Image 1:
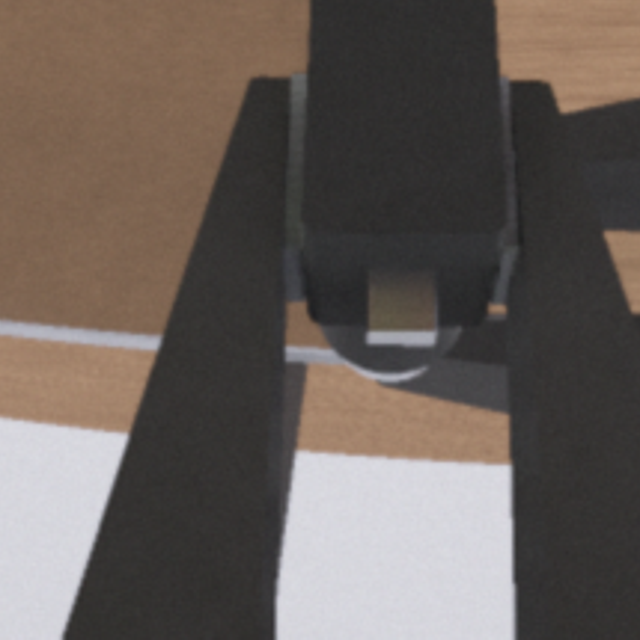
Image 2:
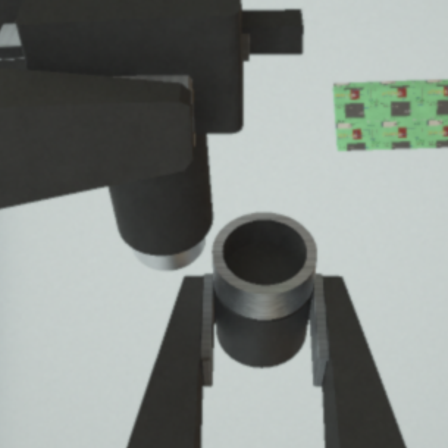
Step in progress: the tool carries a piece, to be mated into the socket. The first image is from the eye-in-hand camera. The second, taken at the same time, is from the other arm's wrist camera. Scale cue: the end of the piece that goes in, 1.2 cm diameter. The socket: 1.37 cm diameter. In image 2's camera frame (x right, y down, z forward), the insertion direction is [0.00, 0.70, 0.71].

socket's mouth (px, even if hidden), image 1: (395, 211)
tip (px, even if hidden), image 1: (389, 330)
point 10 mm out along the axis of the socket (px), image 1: (398, 164)
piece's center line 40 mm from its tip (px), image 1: (401, 133)
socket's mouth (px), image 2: (264, 251)
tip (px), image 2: (169, 243)
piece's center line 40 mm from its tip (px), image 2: (137, 31)
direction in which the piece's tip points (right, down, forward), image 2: [0.02, 0.70, 0.71]
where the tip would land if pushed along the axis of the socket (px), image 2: (169, 246)
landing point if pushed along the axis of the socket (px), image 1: (388, 334)

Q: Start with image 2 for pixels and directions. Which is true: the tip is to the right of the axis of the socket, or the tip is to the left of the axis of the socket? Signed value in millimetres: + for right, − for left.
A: -15.3

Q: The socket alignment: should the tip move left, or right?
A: right

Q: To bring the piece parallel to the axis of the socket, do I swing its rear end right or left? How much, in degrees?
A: right, 1 degree

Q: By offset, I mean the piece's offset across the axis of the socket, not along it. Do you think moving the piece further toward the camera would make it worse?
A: No

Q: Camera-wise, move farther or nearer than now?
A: Nearer
